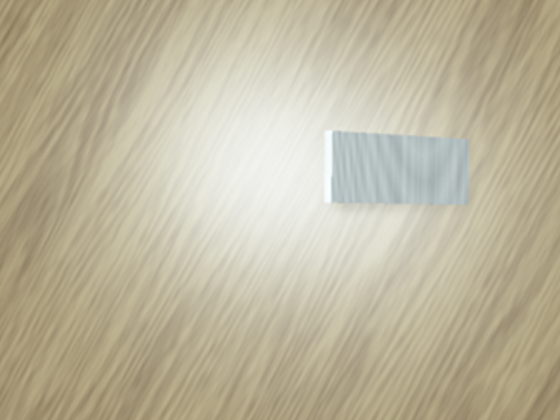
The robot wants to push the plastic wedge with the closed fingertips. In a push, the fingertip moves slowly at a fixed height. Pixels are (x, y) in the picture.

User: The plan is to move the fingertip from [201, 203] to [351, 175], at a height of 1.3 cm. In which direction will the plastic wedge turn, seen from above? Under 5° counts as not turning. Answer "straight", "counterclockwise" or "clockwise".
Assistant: straight
